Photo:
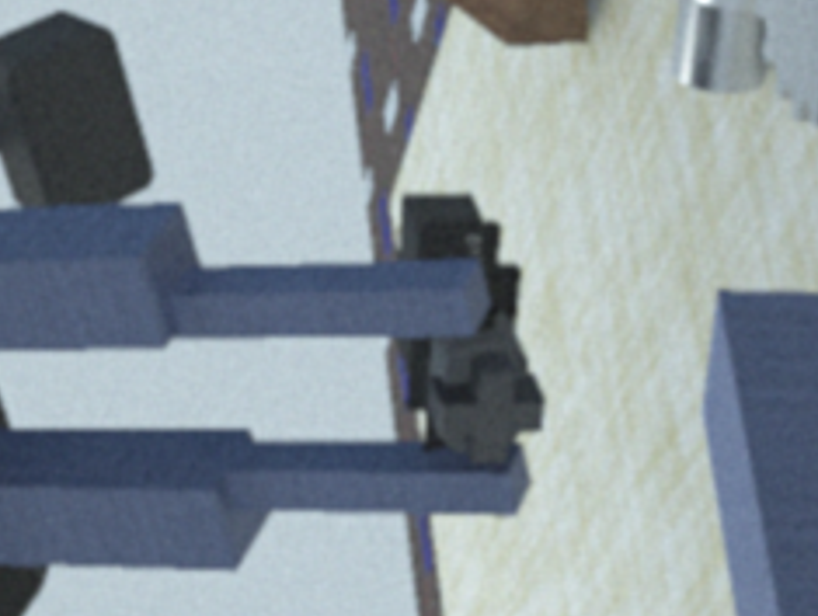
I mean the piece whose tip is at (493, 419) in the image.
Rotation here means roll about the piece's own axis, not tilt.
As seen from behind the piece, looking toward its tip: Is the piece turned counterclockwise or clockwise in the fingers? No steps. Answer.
counterclockwise
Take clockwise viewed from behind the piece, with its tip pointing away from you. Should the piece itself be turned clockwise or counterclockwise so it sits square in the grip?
clockwise
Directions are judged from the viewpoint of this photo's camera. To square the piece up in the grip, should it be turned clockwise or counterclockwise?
counterclockwise
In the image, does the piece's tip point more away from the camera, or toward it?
toward
